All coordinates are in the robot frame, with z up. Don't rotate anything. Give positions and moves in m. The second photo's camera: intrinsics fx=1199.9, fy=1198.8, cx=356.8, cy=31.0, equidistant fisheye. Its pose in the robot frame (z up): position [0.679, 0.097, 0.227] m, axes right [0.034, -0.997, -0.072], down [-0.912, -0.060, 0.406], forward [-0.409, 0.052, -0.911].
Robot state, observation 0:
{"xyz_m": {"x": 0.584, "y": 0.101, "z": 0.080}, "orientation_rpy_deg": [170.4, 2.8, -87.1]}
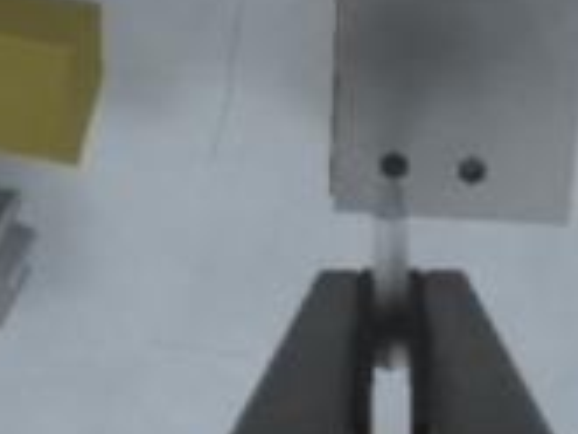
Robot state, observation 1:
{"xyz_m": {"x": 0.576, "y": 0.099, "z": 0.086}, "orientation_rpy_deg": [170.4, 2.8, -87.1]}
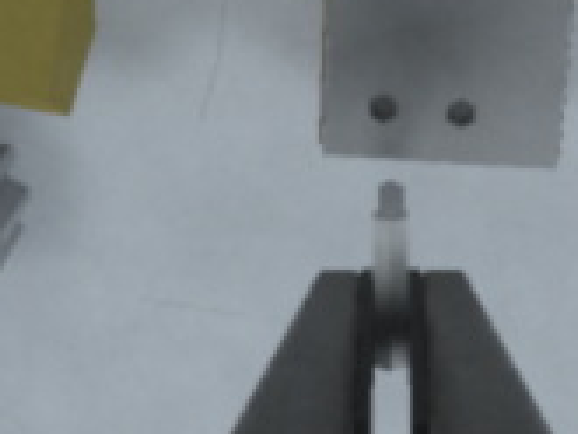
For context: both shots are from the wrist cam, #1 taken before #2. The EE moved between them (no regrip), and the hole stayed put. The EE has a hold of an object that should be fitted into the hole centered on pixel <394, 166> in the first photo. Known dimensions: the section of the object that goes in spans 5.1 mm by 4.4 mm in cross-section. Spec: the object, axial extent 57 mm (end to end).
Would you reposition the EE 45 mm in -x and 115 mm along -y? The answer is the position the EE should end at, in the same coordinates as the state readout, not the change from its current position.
{"x": 0.531, "y": -0.016, "z": 0.086}
